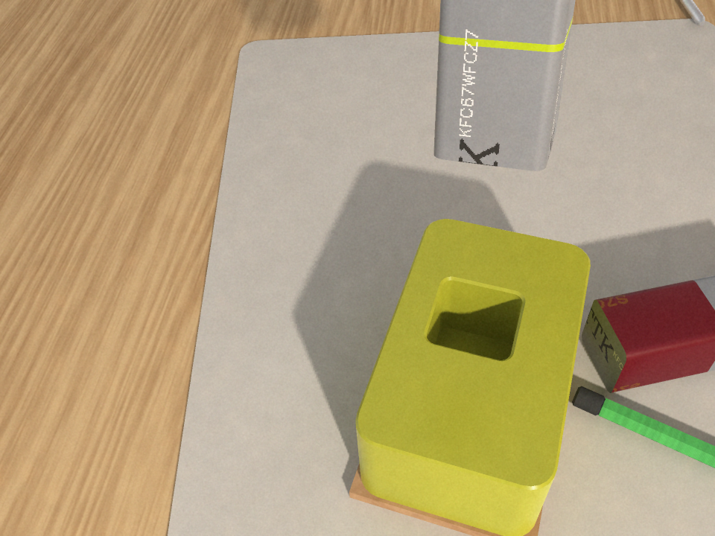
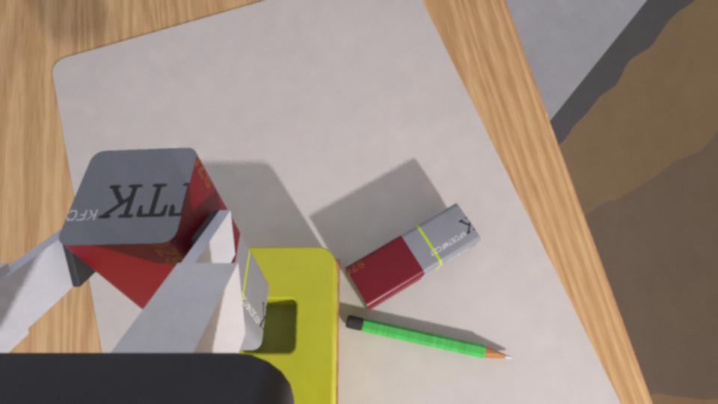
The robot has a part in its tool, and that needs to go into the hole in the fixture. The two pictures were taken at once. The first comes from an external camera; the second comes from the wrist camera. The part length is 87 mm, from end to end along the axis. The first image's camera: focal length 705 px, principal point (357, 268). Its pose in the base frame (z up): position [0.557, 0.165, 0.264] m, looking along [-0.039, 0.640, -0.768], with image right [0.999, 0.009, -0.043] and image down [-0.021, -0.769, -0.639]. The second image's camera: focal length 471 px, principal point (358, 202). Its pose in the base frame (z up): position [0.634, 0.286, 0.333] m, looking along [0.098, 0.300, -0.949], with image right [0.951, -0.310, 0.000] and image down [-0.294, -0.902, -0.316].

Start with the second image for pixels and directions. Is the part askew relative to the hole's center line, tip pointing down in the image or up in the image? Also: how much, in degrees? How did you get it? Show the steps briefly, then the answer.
Tip at (229, 313)
50 mm back along its center line: (184, 258)
If it were straight, that would be at (188, 299)
The difference has a component of 41.8 px up in the image
At about 3.15 px/mm, that's 41.8 / 3.15 = 13.3 mm
Its tail end leans asin(13.3 / 50) = 15° that way, so its tip points down in the image
Answer: 15° down
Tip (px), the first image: (496, 142)
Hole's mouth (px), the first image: (475, 316)
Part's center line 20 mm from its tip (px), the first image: (503, 72)
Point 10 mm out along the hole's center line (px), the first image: (477, 300)
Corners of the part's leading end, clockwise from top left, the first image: (455, 116), (557, 127), (544, 172), (430, 158)
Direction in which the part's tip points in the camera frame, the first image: [0.02, 0.83, 0.56]
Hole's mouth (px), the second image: (269, 325)
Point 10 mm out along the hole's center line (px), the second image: (266, 324)
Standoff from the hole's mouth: 84.0 mm
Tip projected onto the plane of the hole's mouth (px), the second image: (267, 326)
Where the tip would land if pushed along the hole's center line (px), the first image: (471, 317)
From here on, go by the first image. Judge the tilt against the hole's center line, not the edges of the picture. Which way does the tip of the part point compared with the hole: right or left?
Right
